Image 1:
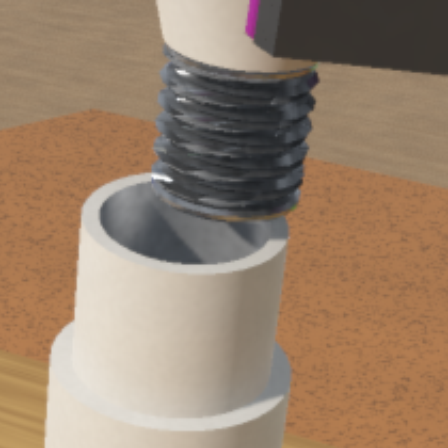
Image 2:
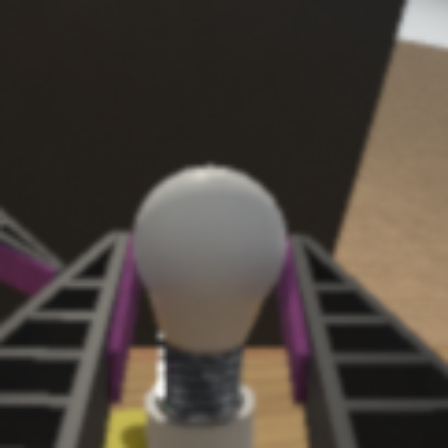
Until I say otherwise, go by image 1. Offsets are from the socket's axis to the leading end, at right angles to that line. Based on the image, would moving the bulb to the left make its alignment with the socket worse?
No

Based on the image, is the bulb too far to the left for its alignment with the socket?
No

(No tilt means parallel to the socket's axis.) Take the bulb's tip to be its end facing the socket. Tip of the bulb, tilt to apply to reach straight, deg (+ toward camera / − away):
-5°

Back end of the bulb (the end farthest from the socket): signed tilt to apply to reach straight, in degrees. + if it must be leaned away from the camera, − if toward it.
-5°

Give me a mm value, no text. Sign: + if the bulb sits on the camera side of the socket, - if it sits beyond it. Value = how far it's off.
-2.0

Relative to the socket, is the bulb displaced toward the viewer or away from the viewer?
Away from the viewer
